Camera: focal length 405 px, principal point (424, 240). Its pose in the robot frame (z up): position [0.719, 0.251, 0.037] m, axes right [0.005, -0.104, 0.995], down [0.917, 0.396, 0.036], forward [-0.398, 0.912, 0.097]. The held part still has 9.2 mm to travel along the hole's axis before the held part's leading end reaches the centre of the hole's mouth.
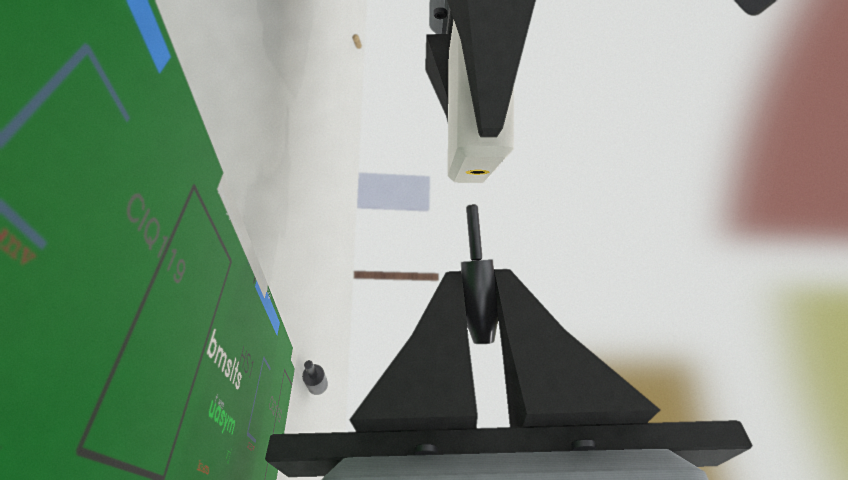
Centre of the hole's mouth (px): (477, 172)
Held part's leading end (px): (471, 204)
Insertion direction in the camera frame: [0.01, -1.00, 0.04]
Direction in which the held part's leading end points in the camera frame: [-0.08, -1.00, 0.04]
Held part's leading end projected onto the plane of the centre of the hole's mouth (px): (472, 176)
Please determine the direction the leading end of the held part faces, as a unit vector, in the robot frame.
[-0.93, -0.35, -0.11]
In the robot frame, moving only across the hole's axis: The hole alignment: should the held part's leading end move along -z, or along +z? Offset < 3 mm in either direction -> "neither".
neither
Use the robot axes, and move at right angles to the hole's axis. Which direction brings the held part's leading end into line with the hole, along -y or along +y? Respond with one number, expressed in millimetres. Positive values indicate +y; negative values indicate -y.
-6.2
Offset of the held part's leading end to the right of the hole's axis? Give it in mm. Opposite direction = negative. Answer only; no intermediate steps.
-1.7
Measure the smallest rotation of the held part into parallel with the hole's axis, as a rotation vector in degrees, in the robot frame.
[-2, 5, 0]
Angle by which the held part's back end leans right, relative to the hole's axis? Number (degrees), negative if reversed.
5
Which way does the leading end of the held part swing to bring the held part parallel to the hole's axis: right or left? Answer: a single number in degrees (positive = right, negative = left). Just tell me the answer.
5
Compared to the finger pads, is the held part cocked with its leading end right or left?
Left
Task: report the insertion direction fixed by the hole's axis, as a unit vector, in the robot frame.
[-0.93, -0.36, -0.02]
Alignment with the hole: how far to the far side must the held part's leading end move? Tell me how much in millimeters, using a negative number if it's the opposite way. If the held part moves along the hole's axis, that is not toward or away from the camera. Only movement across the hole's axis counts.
-6.4
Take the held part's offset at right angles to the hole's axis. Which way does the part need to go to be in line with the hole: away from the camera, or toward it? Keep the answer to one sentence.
It needs to go toward the camera.
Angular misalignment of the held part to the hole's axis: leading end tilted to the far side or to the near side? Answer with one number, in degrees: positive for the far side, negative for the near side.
-1
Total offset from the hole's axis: 6.6 mm
